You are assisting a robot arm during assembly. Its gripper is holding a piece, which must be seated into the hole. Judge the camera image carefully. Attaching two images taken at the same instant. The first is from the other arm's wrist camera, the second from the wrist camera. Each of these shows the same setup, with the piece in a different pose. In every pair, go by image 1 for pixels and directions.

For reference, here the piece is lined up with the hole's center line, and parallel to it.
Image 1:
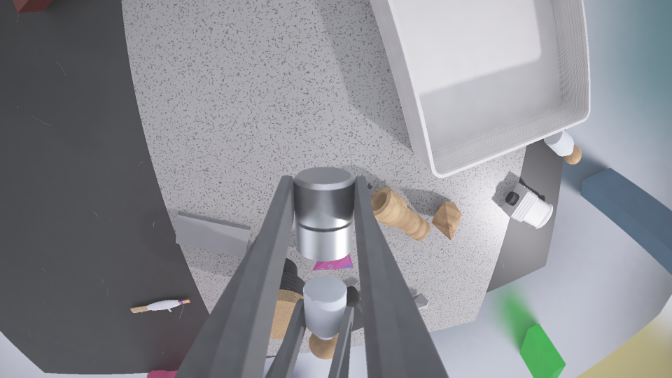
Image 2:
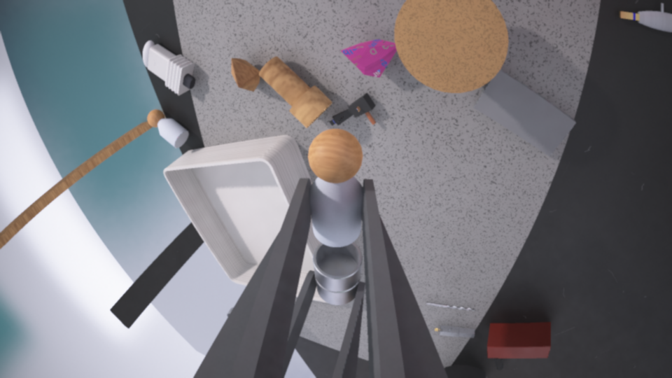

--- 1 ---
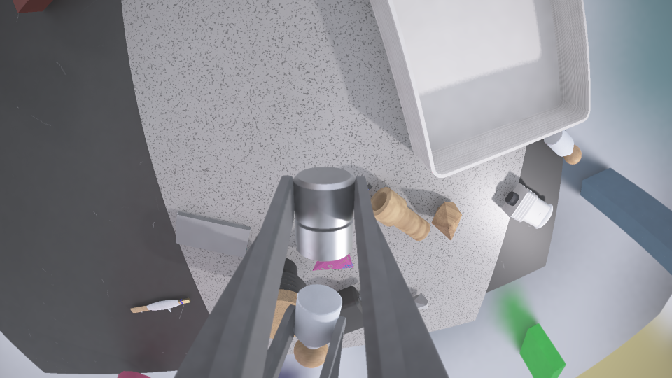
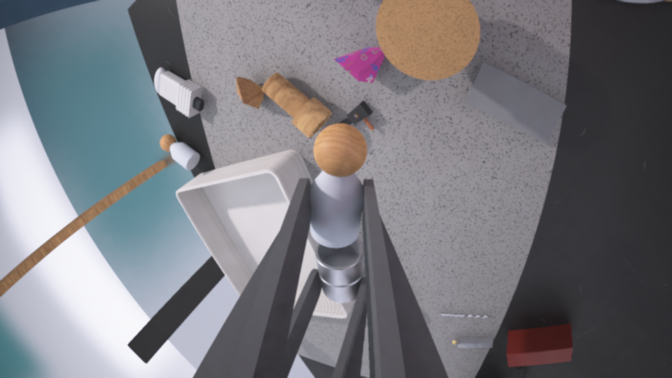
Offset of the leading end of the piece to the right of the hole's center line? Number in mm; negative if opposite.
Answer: -2.6
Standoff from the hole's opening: 24.5 mm

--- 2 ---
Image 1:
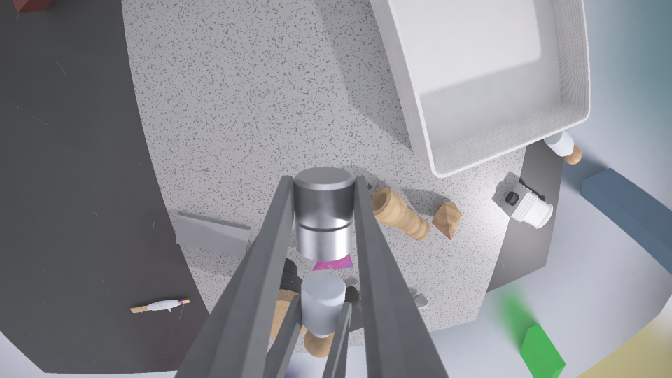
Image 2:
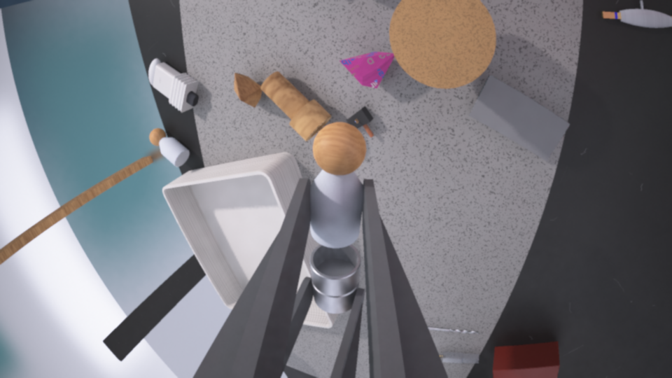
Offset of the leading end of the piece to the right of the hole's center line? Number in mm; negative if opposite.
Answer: -0.6
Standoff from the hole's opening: 21.7 mm

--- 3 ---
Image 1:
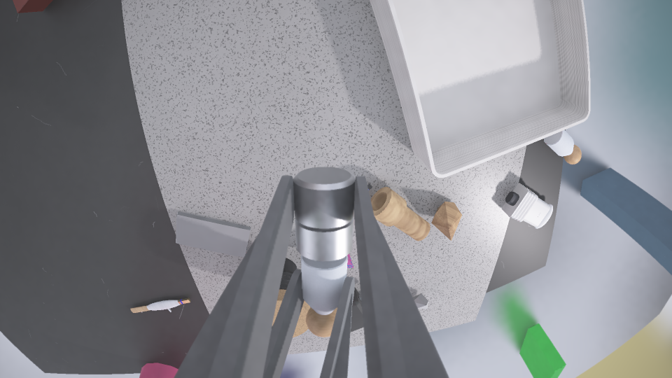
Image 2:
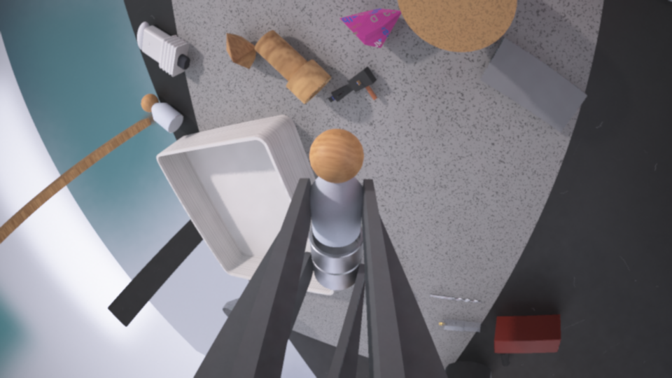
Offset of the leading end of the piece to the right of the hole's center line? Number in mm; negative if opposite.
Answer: -0.2
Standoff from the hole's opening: 5.2 mm

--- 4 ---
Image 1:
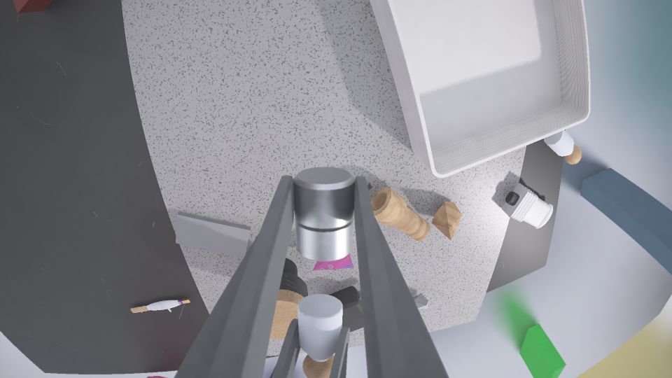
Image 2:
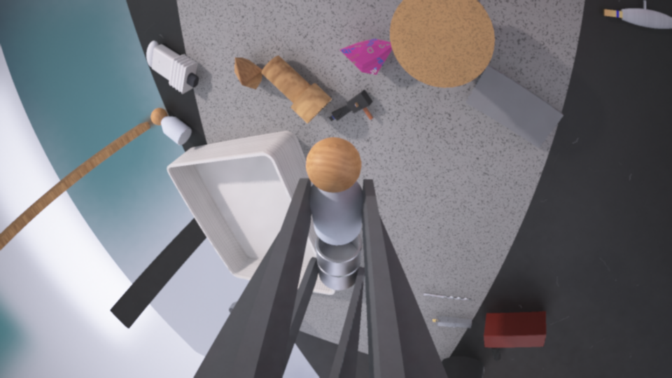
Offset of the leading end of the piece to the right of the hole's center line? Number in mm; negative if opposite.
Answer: -2.5
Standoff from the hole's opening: 28.4 mm

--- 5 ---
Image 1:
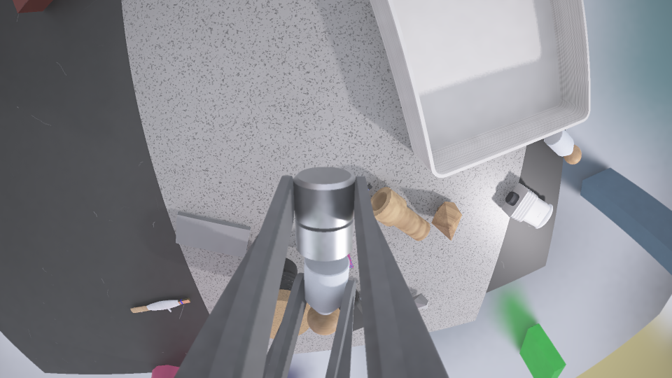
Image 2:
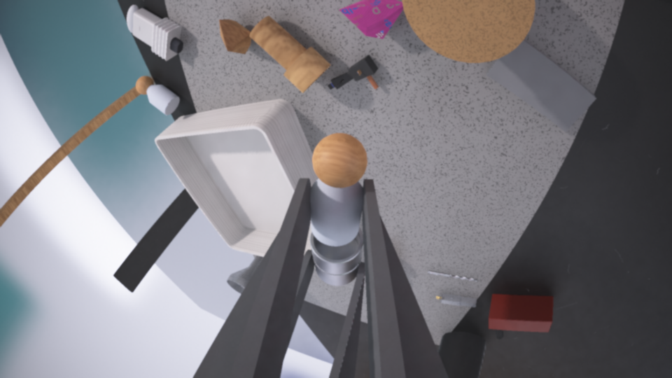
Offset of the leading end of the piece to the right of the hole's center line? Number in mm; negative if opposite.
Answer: +1.1
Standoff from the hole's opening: 9.2 mm
